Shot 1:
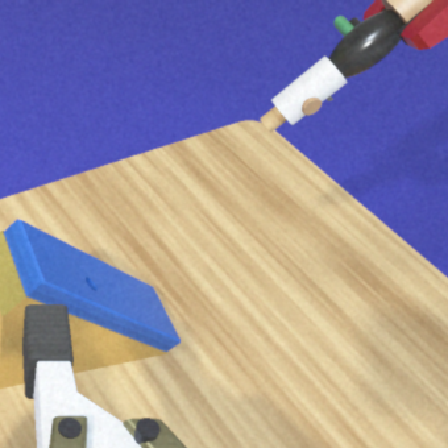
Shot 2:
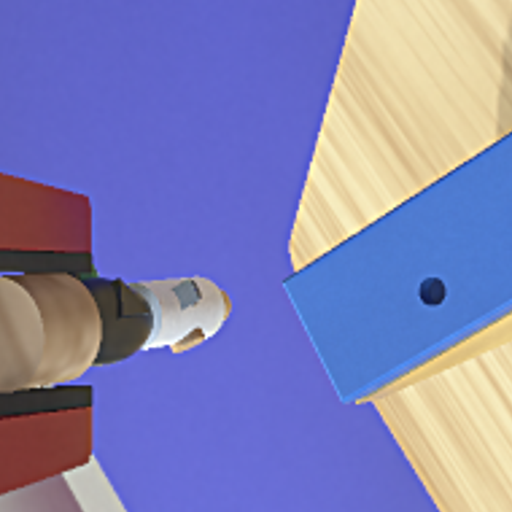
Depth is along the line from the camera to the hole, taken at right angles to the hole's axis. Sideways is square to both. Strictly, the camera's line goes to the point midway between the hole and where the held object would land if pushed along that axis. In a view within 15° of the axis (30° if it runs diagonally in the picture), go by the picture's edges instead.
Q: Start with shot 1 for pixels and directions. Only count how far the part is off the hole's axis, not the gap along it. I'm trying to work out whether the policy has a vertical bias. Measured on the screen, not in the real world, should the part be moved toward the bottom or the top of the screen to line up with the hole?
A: Bottom
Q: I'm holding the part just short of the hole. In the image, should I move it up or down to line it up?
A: down
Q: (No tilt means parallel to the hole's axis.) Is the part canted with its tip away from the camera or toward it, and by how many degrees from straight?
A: Tip away from the camera, 1.6°
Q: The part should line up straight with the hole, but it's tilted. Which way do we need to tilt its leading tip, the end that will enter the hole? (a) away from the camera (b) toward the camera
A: b
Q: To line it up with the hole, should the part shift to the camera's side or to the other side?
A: the other side
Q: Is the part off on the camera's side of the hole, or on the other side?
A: the camera's side
